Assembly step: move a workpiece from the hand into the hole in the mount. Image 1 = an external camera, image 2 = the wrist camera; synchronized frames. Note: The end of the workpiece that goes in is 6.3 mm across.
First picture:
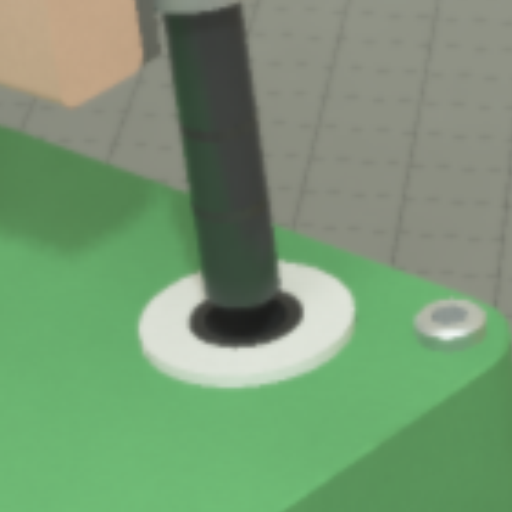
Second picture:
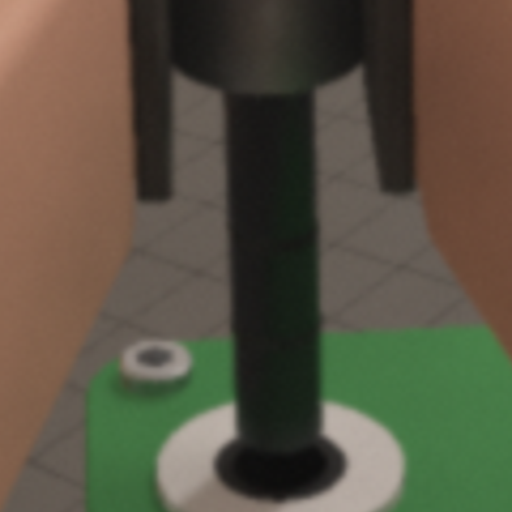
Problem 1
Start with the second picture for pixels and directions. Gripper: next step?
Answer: It's lined up and straight, so slide it straight in.
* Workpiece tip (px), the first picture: [243, 297]
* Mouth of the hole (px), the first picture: [246, 317]
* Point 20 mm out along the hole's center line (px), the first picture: [215, 105]
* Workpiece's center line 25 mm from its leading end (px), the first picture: [205, 29]
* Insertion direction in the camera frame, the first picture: [0.19, 0.88, 0.44]
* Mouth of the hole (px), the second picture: [280, 464]
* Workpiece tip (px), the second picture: [279, 439]
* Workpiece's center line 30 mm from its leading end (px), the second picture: [267, 53]
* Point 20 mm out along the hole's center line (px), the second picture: [272, 212]
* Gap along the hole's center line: 2.0 mm
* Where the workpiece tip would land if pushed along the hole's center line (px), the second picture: [280, 463]
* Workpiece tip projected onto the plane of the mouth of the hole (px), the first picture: [246, 317]
